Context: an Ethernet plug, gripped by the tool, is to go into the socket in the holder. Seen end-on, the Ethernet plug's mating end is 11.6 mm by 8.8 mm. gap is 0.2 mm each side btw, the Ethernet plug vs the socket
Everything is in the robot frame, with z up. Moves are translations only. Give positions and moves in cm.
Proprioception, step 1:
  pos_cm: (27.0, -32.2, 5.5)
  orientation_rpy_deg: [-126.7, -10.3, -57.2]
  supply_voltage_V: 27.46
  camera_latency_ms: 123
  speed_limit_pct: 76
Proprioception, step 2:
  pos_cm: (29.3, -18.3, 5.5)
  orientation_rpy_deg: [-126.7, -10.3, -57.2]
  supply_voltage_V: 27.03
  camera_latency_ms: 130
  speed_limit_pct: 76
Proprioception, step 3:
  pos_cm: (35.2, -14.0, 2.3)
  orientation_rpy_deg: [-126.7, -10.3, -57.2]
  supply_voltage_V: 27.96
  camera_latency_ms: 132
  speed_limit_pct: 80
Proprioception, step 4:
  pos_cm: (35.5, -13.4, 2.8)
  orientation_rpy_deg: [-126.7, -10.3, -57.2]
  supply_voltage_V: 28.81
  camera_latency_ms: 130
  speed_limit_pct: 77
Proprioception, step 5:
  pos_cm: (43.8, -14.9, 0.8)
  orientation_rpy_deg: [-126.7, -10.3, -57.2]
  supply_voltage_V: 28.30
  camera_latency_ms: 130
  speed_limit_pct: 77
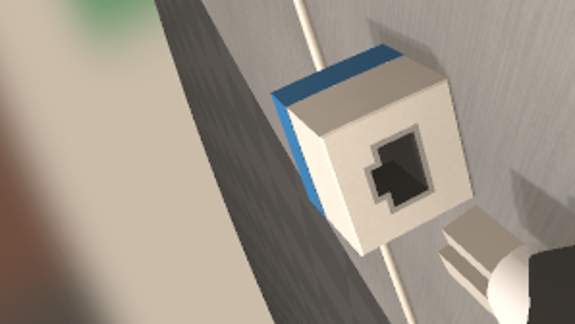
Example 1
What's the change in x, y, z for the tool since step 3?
(8.6, -0.9, -1.5)

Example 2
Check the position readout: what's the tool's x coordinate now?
43.8

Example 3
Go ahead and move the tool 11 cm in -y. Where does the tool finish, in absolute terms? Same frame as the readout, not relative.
(43.8, -25.9, 0.8)
